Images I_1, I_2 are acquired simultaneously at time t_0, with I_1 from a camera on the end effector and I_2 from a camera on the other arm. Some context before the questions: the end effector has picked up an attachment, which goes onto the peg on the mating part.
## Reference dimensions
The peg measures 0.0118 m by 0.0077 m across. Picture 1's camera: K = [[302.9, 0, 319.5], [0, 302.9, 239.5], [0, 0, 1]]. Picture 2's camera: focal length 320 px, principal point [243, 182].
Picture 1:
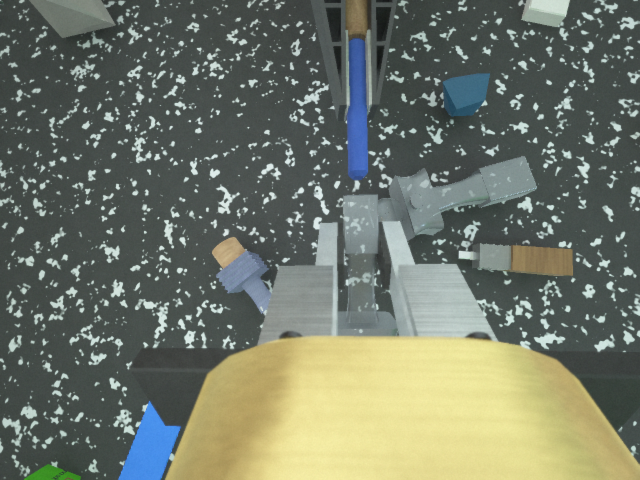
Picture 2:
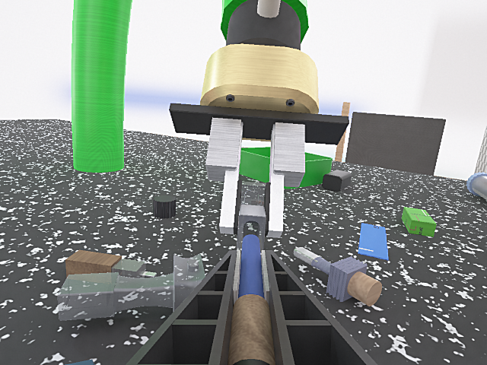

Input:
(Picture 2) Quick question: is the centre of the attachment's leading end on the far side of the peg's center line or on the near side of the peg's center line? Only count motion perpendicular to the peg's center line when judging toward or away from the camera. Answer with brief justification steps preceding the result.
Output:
Picture 2: leading end at [251, 232], peg at [250, 245]
Picture 1: leading end at [359, 198], peg at [358, 178]
Let g be the gap along the axis, d the offset away from picture 2's camera, and s the offset to the right in picture 2
s ≈ 0.2 mm
In picture 2 it looks 6.0 mm out along the axis: 0.34 g - 0.94 d = 6.0
In picture 1 it looks 8.1 mm out along the axis: 0.97 g + 0.23 d - 0.03 s = 8.1
Solving: g = 9.1 mm, d = -3.1 mm
Final answer: Near side
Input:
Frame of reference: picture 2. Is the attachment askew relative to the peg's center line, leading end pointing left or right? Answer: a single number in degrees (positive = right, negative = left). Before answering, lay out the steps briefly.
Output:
Leading end at [251, 232]
50 mm back along its center line: [251, 208]
If it were straight, that would be at [251, 208]
The difference has a component of 0.0 px right
At about 1.58 px/mm, that's 0.0 / 1.58 = 0.0 mm
Its rear end leans asin(0.0 / 50) = 0° that way
Final answer: 0
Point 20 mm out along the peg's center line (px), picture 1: [359, 225]
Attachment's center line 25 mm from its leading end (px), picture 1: [360, 260]
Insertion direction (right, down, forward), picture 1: [-0.02, -1.00, 0.04]
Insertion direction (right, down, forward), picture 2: [-0.02, 0.15, -0.99]
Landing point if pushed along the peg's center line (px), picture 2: [251, 239]
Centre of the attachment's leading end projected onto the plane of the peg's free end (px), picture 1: [358, 176]
